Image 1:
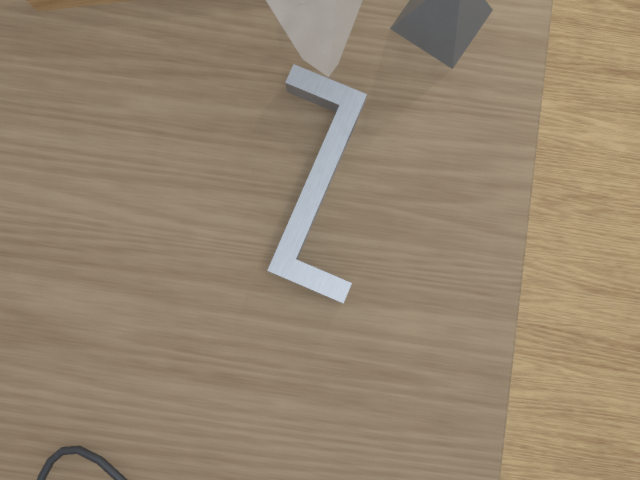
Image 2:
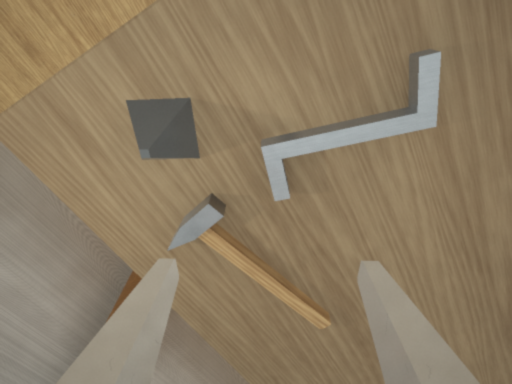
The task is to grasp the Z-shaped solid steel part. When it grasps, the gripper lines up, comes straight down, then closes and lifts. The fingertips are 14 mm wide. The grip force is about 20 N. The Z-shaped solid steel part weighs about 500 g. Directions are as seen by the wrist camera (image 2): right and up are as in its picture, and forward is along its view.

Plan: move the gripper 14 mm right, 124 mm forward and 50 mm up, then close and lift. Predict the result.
The fingers miss it, and close on air.

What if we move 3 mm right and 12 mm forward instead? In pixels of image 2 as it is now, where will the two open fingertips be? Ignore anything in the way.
(189, 261) and (357, 263)

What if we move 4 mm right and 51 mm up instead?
(186, 162) and (368, 161)

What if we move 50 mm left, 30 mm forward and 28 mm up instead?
(106, 205) and (254, 206)

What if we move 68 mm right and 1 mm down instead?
(316, 268) and (501, 270)

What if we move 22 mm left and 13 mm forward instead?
(142, 260) and (308, 262)

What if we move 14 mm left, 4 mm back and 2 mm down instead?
(144, 274) and (331, 276)

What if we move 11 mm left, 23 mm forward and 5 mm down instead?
(169, 264) and (325, 266)

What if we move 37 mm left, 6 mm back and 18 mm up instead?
(94, 231) and (282, 233)
